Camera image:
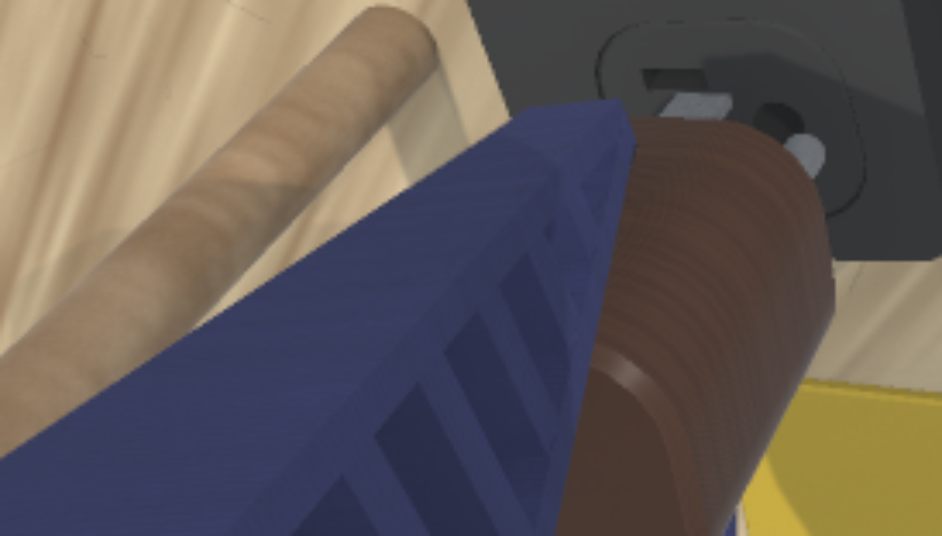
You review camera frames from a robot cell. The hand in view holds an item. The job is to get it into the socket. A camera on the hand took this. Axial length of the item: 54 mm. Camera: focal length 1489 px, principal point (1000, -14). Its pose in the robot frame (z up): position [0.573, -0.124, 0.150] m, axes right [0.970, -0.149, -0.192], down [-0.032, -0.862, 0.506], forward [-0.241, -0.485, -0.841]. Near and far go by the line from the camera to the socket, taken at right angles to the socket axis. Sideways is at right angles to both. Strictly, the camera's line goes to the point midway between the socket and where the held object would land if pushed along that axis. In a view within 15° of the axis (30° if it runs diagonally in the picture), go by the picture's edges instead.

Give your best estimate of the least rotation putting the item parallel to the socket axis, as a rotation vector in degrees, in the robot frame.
[7, 0, 0]
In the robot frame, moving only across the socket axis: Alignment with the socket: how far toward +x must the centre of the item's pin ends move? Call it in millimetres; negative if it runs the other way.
-3.0
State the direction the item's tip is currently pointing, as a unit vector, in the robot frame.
[0.00, -0.11, -0.99]
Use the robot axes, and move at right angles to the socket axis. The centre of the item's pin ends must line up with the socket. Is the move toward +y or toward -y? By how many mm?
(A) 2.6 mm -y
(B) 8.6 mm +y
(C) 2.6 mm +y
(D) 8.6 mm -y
C
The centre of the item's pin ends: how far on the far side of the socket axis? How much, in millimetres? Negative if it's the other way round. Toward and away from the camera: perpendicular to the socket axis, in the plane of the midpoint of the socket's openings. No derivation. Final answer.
0.3
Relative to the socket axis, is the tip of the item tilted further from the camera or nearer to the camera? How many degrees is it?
Further, 5.2 deg
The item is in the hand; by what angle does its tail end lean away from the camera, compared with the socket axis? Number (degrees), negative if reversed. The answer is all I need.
-5.2
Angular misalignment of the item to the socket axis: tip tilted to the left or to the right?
Right
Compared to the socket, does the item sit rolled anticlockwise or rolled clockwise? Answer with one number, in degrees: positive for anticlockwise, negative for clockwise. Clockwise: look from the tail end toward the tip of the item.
-2.2
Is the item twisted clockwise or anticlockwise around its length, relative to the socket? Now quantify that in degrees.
Clockwise, 2.2 deg
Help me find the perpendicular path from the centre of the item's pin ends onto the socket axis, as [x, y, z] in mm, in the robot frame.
[-3.0, 2.6, 0.0]
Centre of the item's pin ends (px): (757, 148)
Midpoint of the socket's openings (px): (730, 125)
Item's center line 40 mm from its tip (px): (599, 373)
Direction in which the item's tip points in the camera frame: [0.21, -0.40, 0.89]
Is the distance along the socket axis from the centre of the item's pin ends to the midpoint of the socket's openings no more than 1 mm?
Yes
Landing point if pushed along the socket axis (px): (760, 143)
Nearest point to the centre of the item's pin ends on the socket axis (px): (727, 129)
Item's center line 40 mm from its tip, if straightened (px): (612, 412)
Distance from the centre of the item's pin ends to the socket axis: 4.0 mm
